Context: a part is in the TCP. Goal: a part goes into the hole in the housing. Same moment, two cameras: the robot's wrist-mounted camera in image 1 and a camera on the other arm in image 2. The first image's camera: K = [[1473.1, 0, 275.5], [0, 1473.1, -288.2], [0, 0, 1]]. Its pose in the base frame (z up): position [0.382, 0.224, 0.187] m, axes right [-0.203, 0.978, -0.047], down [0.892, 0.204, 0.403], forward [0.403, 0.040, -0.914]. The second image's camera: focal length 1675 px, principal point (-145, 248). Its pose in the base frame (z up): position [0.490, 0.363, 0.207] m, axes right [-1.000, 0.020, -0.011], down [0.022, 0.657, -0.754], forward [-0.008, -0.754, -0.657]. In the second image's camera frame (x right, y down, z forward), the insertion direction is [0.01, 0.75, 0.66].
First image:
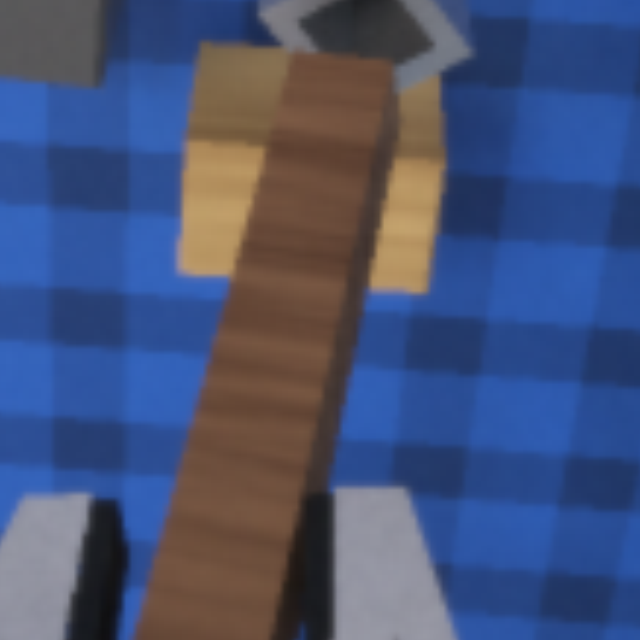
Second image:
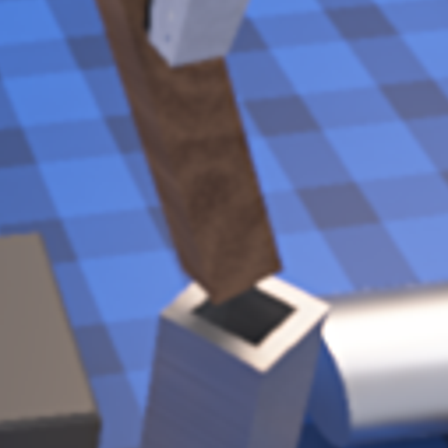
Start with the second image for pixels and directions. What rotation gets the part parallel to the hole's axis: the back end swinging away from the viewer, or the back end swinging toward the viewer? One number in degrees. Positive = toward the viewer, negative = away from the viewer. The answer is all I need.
1

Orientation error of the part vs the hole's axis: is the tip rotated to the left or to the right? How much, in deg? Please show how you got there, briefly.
Tip at (231, 270)
20 mm back along its center line: (182, 105)
If it were straight, that would be at (261, 108)
The difference has a component of 78.8 px to the left
At about 11.05 px/mm, that's 78.8 / 11.05 = 7.1 mm
Its back end leans asin(7.1 / 20) = 21° that way, so its tip points to the right
Final answer: Right, 21°

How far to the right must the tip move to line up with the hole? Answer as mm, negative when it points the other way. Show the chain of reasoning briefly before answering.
Tip at (231, 270), hole at (244, 310)
Gap along the axis ≈ 4.6 mm
Pushed straight in, it lands at (225, 303)
Its miss has a component of 20.1 px to the left
Scale that way ≈ 10.17 px/mm
Offset = 20.1 / 10.17 = 2.0 mm
Final answer: 2.0

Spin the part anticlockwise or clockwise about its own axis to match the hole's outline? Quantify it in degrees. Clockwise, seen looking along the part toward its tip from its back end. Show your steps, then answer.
Across its tip, its midline runs from (197, 286) to (265, 253)
Matched to the hole, that would run from (210, 293) to (252, 247)
So it's rolled about 29° clockwise
Final answer: Anticlockwise, 29°
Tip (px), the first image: (348, 86)
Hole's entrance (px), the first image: (366, 34)
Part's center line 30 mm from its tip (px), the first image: (252, 494)
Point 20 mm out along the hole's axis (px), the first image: (369, 216)
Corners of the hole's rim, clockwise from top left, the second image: (189, 312), (233, 273), (300, 308), (257, 349)
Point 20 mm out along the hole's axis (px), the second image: (275, 154)
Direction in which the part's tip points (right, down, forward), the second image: [0.35, 0.78, 0.52]
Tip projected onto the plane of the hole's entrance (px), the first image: (348, 49)

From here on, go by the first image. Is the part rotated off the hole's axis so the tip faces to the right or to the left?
Right

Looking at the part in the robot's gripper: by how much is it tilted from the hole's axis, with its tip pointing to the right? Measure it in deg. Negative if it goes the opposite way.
11
